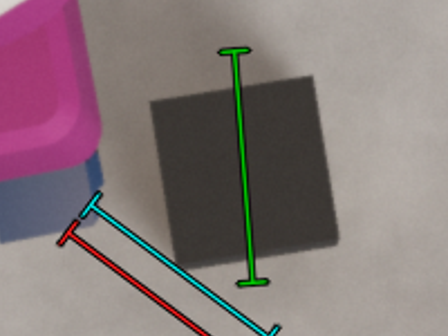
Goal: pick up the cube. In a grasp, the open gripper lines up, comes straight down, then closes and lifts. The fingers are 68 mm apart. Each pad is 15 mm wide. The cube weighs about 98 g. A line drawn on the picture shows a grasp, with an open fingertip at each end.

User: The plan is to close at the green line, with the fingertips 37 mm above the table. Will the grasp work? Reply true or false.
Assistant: true
